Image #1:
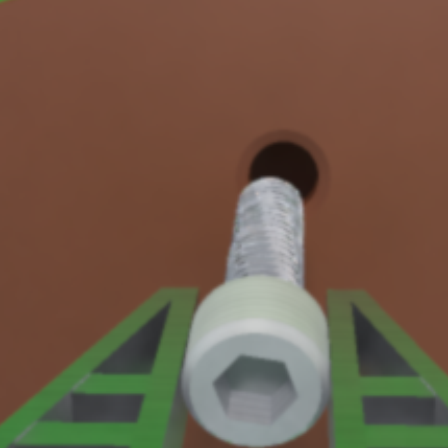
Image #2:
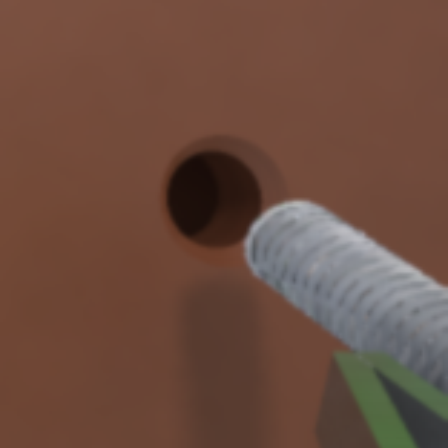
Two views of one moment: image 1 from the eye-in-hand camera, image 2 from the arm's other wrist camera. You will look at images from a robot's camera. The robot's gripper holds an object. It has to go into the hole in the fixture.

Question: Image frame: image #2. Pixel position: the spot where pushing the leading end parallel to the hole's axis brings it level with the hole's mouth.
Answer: (210, 226)
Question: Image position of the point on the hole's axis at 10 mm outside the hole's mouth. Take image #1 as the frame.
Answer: (282, 188)
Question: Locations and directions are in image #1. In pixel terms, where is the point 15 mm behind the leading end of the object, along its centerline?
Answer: (262, 304)
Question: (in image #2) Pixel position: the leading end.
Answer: (288, 241)
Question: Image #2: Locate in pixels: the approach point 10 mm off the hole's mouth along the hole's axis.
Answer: (324, 216)
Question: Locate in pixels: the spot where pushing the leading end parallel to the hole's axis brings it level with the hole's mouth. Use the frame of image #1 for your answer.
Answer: (272, 196)
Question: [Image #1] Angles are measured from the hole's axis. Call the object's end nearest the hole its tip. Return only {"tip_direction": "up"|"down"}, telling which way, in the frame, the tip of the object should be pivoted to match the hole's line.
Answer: {"tip_direction": "down"}
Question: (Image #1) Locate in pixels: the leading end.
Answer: (270, 207)
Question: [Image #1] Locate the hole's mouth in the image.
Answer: (283, 177)
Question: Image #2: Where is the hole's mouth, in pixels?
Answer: (224, 200)
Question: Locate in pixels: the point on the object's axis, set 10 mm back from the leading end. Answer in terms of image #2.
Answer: (404, 323)
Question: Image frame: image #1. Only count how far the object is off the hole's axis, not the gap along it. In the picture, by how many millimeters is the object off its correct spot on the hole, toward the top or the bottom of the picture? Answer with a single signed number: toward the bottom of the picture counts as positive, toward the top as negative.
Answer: +2 mm
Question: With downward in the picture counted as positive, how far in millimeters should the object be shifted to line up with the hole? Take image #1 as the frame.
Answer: -2 mm
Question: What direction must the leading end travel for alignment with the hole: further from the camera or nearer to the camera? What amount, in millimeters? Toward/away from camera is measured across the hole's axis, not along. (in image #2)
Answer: 1 mm further
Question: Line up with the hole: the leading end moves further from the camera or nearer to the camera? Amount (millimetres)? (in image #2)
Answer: 1 mm further
